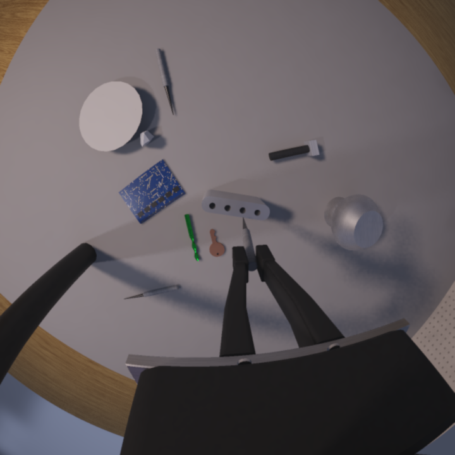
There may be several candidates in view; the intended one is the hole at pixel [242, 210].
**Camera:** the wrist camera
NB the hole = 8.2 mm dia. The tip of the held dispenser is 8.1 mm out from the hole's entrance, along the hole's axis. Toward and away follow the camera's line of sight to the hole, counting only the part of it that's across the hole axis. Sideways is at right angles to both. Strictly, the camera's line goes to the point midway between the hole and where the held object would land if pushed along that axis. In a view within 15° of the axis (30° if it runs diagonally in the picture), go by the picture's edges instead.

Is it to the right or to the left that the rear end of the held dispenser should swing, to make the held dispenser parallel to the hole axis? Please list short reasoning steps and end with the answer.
Tip at (243, 217)
50 mm back along its center line: (246, 233)
If it were straight, that would be at (248, 230)
The difference has a component of 3.6 px to the left
At about 0.98 px/mm, that's 3.6 / 0.98 = 3.7 mm
Its rear end leans asin(3.7 / 50) = 4° that way, so its tip points to the right
Answer: Right

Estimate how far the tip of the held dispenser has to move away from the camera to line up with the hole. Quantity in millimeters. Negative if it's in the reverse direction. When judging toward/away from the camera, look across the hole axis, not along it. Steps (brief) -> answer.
Tip at (243, 217), hole at (242, 210)
Gap along the axis ≈ 8.1 mm
Pushed straight in, it lands at (242, 215)
Its miss has a component of 4.8 px further from the camera
Scale that way ≈ 0.76 px/mm
Offset = 4.8 / 0.76 = 6.3 mm
Answer: -6.3

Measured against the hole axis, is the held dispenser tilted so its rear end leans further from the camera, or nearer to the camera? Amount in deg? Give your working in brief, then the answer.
If it were straight, the held dispenser would be seen about 17° from end-on
It's seen about 19° from end-on
Its rear end leans 19 - 17 = 2° further from the camera, so its tip points nearer to the camera
Answer: 2 deg further

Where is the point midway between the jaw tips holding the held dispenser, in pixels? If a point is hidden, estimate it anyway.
(249, 256)

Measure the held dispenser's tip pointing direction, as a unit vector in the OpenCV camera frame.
[0.01, -0.36, 0.93]

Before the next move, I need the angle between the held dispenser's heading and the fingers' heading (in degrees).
4
